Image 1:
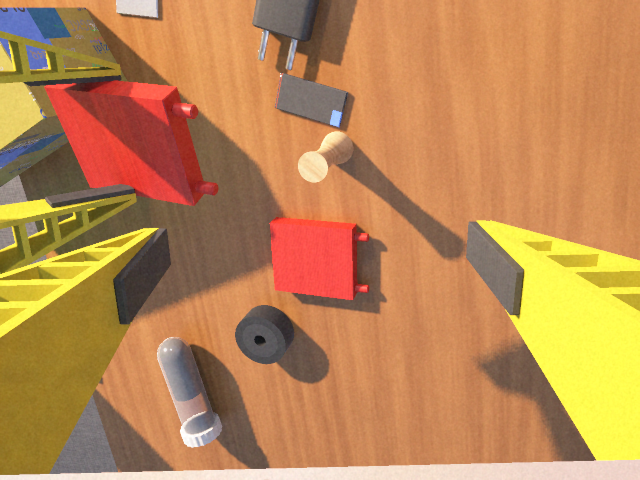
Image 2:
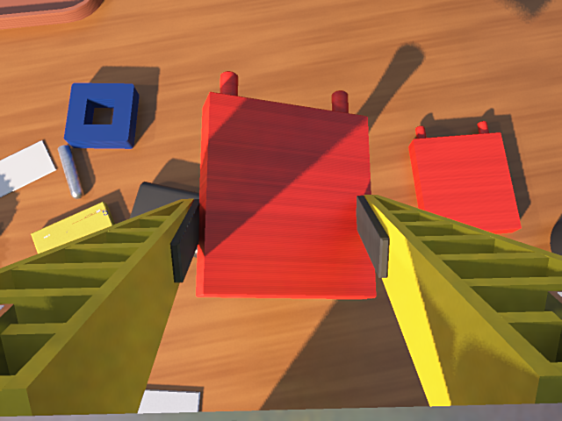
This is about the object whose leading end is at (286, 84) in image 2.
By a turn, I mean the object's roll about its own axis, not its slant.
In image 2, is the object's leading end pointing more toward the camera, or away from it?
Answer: away
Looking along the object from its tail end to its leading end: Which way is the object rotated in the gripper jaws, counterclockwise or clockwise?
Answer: clockwise
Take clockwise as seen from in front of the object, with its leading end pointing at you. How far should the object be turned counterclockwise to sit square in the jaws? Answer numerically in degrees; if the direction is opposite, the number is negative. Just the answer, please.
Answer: -20
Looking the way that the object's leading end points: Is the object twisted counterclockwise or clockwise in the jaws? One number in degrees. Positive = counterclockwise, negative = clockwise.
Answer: -20
